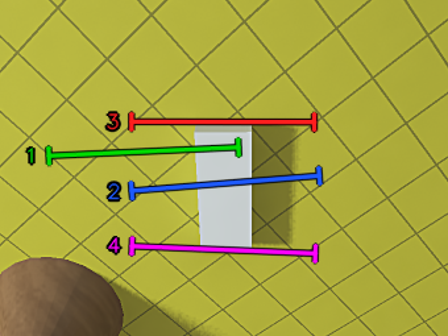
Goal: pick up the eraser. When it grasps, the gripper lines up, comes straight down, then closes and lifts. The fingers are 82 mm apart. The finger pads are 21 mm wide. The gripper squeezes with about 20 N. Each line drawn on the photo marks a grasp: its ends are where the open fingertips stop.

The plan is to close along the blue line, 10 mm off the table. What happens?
It's held firmly, and lifts cleanly.
